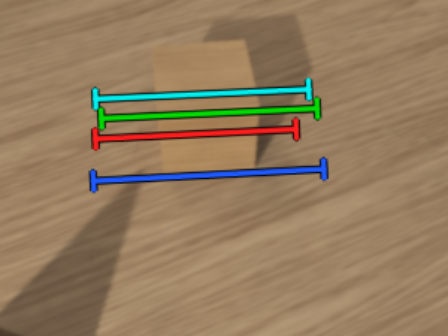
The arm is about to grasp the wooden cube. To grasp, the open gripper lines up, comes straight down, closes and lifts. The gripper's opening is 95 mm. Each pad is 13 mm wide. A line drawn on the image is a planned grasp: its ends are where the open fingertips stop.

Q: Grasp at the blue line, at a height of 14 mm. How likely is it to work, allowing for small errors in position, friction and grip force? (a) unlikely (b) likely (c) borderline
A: a
